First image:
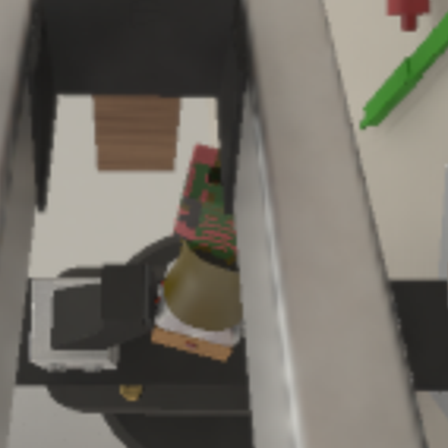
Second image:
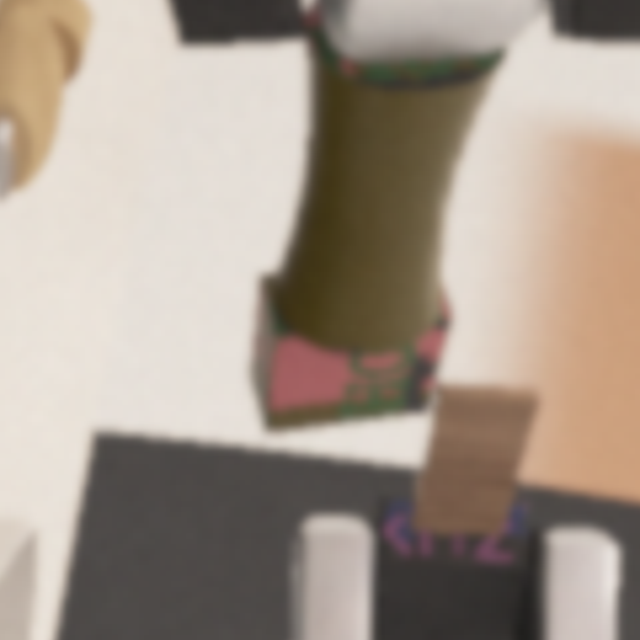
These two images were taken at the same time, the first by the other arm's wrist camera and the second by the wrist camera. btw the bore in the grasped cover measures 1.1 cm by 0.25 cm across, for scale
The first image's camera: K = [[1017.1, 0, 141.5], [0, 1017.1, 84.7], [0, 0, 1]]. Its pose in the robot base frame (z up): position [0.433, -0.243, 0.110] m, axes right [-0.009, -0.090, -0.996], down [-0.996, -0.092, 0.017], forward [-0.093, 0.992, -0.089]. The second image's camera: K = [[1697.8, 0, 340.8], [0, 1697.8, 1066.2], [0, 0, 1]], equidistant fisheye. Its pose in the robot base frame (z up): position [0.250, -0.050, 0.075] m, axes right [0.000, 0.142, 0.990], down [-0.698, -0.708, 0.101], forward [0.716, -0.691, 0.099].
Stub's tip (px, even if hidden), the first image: (135, 167)
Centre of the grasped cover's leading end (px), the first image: (248, 183)
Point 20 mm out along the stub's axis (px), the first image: (135, 220)
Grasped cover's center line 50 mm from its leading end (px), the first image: (206, 293)
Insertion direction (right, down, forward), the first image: [0.01, -0.47, -0.88]
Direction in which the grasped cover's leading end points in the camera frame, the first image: [0.06, -0.47, -0.88]
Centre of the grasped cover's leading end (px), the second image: (338, 393)
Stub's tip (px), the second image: (490, 388)
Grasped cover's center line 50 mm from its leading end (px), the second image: (408, 23)
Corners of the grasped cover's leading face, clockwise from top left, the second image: (246, 372), (409, 351), (430, 415), (263, 438)
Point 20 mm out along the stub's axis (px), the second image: (520, 264)
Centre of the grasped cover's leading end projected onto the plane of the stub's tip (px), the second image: (337, 396)
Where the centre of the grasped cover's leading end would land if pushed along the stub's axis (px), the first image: (249, 182)
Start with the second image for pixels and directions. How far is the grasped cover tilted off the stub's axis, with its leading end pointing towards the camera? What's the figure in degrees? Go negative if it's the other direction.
0
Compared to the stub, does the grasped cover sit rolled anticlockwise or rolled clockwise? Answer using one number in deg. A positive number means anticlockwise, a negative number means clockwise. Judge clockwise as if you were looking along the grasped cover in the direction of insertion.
14
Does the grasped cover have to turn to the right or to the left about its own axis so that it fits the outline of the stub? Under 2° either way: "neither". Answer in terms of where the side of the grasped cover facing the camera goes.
Left
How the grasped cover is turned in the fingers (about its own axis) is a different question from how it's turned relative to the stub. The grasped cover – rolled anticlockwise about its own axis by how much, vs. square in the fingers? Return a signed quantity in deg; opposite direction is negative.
13
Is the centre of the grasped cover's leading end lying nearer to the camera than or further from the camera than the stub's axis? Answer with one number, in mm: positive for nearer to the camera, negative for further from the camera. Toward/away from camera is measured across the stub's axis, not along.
4
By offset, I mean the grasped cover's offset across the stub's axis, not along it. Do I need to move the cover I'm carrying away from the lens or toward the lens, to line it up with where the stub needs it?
I need to move it away from the lens.
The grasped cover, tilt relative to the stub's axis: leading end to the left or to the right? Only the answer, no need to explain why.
Left
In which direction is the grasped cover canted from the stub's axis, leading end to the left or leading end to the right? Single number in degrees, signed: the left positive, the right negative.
2
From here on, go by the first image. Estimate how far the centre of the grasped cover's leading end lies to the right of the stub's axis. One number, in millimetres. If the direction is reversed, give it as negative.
15
